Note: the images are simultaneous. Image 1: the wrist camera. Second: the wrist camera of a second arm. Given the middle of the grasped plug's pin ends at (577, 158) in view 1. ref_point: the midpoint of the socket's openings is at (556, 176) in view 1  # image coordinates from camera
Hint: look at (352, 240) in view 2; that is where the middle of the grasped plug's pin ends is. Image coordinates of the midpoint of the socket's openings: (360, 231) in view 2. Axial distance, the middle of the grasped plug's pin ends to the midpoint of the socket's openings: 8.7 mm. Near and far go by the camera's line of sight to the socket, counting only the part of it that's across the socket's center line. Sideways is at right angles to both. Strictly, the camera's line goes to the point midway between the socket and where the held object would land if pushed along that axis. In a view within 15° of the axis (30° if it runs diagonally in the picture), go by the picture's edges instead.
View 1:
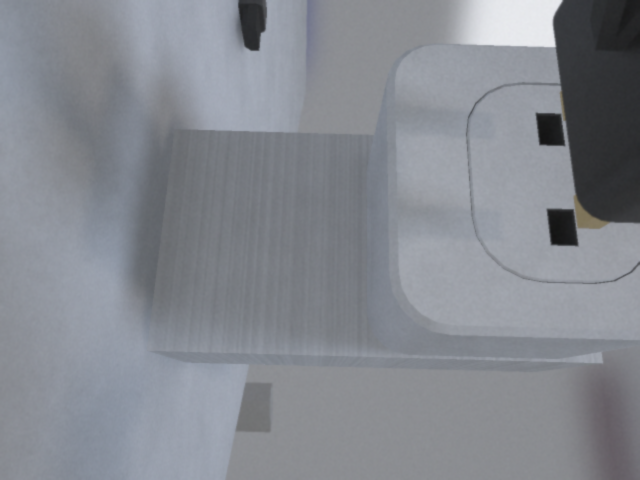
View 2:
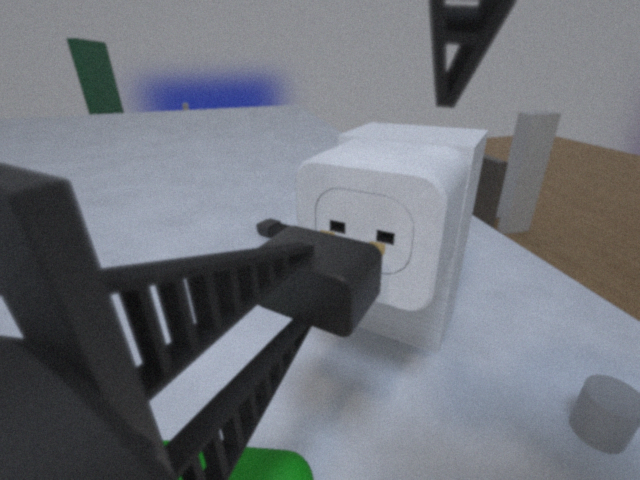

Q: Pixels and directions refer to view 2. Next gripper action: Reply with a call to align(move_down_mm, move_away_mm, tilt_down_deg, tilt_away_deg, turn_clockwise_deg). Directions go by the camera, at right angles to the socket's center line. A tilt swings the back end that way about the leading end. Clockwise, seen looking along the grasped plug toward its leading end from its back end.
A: align(-0.2, 0.2, 0, 0, 0)
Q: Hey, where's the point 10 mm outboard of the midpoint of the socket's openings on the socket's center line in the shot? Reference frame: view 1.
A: (580, 154)
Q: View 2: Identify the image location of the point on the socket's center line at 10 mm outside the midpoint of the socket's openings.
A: (350, 241)
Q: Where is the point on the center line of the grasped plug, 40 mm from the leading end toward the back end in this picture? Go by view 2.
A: (298, 292)
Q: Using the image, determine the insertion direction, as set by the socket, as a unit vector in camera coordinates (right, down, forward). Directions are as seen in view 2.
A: [0.50, -0.41, 0.77]
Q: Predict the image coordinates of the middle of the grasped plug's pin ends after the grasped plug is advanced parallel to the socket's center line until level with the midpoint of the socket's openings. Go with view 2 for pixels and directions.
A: (361, 232)
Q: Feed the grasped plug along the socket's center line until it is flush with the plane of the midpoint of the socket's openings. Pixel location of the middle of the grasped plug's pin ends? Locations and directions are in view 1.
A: (556, 178)
